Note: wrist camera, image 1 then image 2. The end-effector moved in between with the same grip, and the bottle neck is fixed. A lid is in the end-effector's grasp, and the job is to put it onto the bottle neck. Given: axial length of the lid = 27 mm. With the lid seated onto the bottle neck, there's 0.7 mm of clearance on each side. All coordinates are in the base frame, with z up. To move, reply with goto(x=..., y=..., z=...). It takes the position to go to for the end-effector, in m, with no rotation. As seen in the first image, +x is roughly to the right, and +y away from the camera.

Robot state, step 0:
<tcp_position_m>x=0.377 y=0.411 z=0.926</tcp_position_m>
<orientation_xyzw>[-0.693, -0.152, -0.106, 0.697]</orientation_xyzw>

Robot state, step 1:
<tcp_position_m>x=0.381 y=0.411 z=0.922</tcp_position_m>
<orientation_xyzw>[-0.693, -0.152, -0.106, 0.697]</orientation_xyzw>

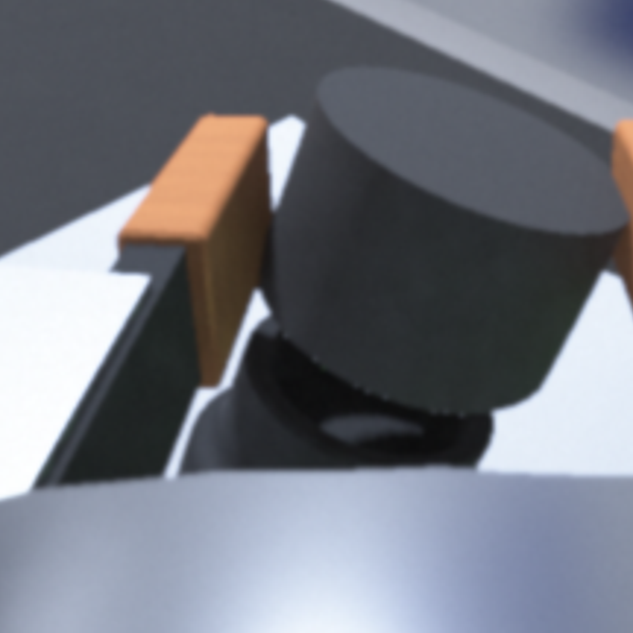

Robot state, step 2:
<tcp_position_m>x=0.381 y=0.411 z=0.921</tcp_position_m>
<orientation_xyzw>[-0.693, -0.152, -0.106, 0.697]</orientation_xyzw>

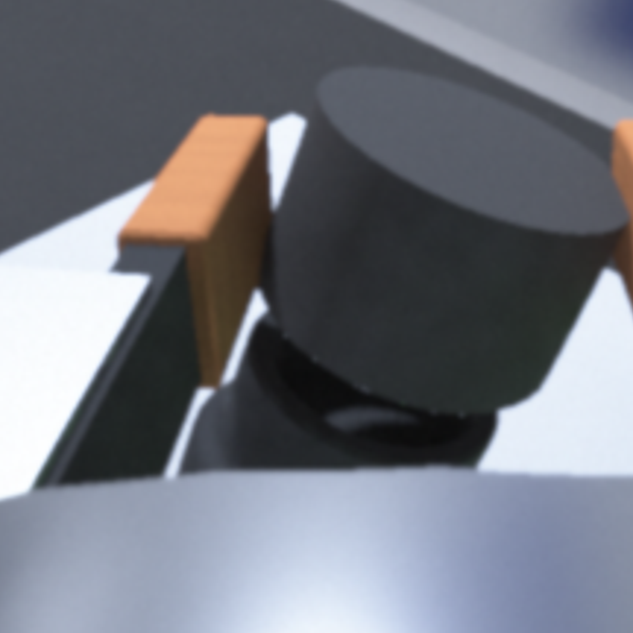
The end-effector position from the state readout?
x=0.381 y=0.411 z=0.921

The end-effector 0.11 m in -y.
goto(x=0.381, y=0.301, z=0.921)

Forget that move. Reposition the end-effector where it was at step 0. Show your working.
Now at x=0.381 y=0.411 z=0.921
Move by x=-0.004 y=0.000 z=0.005
x: 0.381 - 0.004 = 0.377
y: 0.411 + 0.000 = 0.411
z: 0.921 + 0.005 = 0.926
Answer: goto(x=0.377, y=0.411, z=0.926)
